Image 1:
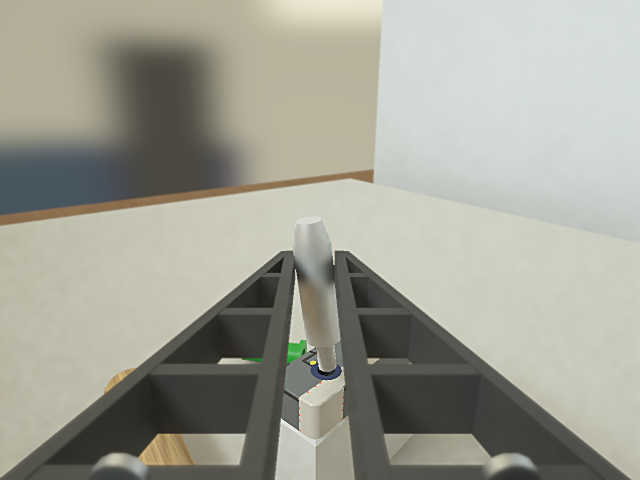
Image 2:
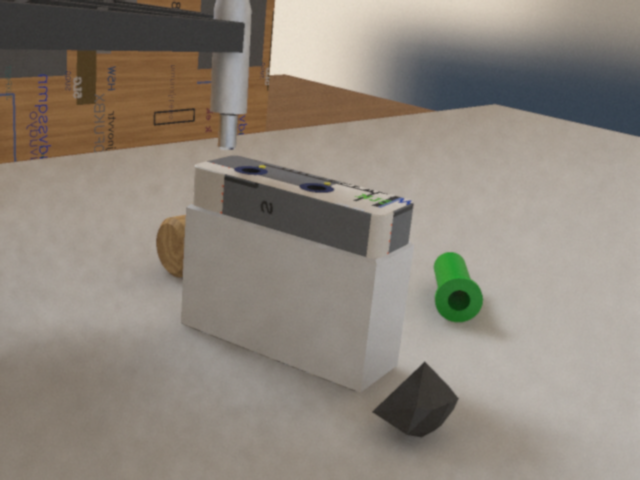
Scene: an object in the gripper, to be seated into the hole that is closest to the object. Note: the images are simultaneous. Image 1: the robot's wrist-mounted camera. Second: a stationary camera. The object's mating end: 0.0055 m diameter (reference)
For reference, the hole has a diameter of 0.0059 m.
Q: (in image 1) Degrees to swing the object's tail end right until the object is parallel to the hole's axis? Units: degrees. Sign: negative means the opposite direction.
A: +7
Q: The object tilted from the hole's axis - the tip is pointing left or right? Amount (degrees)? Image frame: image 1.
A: right, 7°
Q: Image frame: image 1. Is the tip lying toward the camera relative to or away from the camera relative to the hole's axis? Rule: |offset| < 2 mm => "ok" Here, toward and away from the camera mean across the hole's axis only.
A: toward
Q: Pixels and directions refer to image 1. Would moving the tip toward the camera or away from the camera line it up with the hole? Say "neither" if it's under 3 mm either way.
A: away
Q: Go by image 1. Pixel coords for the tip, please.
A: (328, 368)
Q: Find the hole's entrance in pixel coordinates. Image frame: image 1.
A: (326, 370)
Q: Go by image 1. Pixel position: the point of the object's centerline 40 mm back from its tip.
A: (312, 246)
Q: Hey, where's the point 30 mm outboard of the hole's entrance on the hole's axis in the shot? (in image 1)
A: (327, 286)
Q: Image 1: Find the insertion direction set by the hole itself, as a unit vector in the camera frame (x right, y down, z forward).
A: [-0.01, 0.95, 0.32]
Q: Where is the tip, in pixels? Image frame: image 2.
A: (226, 149)
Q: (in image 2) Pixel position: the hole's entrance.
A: (251, 170)
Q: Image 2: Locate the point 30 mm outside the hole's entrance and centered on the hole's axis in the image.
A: (258, 70)
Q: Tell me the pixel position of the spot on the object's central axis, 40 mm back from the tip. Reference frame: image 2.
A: (232, 11)
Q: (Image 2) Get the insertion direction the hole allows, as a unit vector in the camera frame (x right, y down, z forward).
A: [-0.09, 0.94, 0.32]
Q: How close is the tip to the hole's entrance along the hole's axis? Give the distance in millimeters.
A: 6.2 mm
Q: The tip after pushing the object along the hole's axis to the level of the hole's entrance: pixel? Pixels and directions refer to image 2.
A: (225, 169)
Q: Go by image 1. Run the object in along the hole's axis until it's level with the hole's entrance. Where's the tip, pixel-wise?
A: (327, 385)
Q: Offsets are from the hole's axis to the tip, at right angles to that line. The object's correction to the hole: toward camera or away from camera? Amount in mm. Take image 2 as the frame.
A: Away from camera, 1.0 mm.
